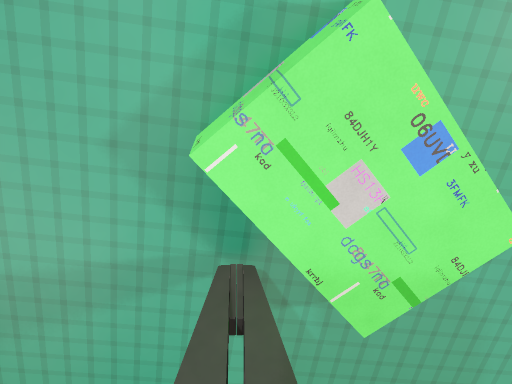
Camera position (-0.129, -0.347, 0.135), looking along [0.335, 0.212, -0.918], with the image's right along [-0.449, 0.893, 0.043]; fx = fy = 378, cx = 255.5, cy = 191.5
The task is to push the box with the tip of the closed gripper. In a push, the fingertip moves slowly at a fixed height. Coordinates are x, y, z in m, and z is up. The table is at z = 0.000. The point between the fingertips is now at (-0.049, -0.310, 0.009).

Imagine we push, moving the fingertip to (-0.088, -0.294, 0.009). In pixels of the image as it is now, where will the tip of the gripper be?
(319, 207)

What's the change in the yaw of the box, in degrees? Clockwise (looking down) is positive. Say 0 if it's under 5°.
0

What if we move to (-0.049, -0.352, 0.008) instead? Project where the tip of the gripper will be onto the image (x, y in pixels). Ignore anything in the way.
(134, 230)
